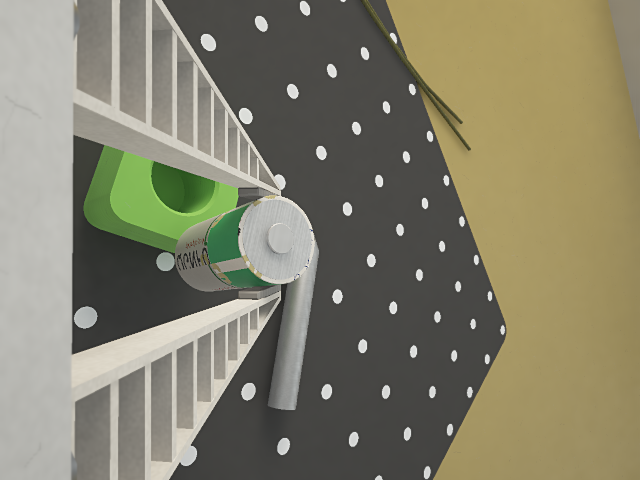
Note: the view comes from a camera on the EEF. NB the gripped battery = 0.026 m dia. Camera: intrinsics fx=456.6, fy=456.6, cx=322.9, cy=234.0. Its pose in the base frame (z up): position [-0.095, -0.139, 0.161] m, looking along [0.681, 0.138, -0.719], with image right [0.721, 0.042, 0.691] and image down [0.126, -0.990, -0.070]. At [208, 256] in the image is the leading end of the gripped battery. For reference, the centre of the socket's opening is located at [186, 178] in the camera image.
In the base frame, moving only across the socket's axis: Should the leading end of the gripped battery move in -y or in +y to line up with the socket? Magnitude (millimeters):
+y, 29.9 mm
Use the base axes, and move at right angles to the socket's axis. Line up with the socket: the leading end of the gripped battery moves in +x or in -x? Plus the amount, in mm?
-x, 7.4 mm
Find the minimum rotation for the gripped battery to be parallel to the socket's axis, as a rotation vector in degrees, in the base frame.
[3, 7, 0]
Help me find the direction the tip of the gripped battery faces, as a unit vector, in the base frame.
[0.12, -0.06, -0.99]
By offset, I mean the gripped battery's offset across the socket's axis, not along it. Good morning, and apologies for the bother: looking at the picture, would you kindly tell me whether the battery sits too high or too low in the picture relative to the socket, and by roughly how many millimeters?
Too low, by 30.7 mm
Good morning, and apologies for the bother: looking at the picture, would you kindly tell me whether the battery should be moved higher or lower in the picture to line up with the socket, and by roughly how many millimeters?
Higher, by 30.7 mm
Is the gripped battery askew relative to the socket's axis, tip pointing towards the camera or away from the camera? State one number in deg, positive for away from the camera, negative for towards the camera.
5
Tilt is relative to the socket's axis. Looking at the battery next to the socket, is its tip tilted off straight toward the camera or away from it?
Its tip is tilted off away from the camera.
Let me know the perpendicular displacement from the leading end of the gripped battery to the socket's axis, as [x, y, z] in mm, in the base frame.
[-7.4, 29.9, 0.0]
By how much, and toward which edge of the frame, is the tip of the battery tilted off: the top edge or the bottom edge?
5° toward the bottom edge
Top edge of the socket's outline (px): [178, 144]
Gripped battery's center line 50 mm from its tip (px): [279, 239]
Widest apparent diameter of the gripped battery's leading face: 69 px
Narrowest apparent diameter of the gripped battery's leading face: 65 px
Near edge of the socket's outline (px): [153, 183]
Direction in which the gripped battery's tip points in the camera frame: [-0.61, 0.14, 0.78]
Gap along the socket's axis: 8.5 mm
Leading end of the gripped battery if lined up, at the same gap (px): [197, 175]
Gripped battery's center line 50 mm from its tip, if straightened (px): [294, 250]
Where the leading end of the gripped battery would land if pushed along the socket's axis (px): [197, 257]
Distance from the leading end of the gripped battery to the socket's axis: 30.8 mm
